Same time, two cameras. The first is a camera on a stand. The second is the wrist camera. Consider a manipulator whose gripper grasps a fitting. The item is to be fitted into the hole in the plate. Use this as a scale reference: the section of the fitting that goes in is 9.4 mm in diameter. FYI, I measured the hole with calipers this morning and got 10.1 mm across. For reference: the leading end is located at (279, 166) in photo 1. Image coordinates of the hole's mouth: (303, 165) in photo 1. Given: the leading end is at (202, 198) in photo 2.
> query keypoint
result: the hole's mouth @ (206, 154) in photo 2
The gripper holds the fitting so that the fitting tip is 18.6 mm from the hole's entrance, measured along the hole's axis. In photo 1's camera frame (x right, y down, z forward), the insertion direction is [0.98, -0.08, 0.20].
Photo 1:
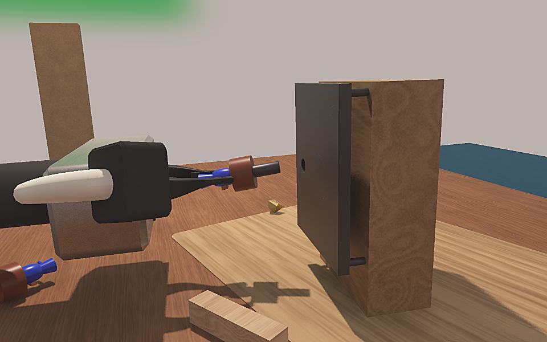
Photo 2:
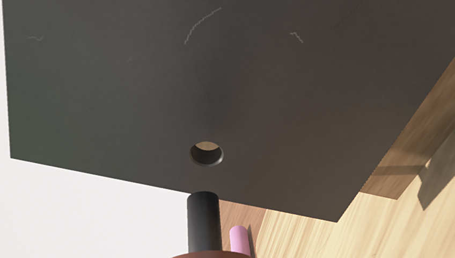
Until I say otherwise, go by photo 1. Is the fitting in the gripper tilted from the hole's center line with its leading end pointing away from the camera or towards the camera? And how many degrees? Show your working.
If it were straight, the fitting would be seen about 78° from end-on
It's seen about 93° from end-on
Its rear end leans 93 - 78 = 15° away from the camera, so its leading end points towards the camera
=> towards, 15°

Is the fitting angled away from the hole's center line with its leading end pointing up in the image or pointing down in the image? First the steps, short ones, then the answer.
Leading end at (279, 166)
30 mm back along its center line: (241, 174)
If it were straight, that would be at (240, 169)
The difference has a component of 4.2 px down in the image
At about 1.32 px/mm, that's 4.2 / 1.32 = 3.2 mm
Its rear end leans asin(3.2 / 30) = 6° that way, so its leading end points up in the image
=> up

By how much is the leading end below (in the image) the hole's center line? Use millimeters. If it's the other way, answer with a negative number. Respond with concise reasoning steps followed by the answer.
Leading end at (279, 166), hole at (303, 165)
Gap along the axis ≈ 18.6 mm
Pushed straight in, it lands at (303, 165)
Its miss has a component of 0.2 px up in the image
Scale that way ≈ 1.3 px/mm
Offset = 0.2 / 1.3 = 0.2 mm
=> -0.2
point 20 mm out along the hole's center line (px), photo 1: (277, 167)
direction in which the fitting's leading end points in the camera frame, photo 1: [0.98, -0.18, -0.07]
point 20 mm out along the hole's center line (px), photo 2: (203, 201)
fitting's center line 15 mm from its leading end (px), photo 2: (205, 248)
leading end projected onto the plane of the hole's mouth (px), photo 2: (205, 154)

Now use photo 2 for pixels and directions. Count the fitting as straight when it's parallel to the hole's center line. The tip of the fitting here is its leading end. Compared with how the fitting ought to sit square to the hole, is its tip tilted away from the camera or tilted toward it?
Toward it
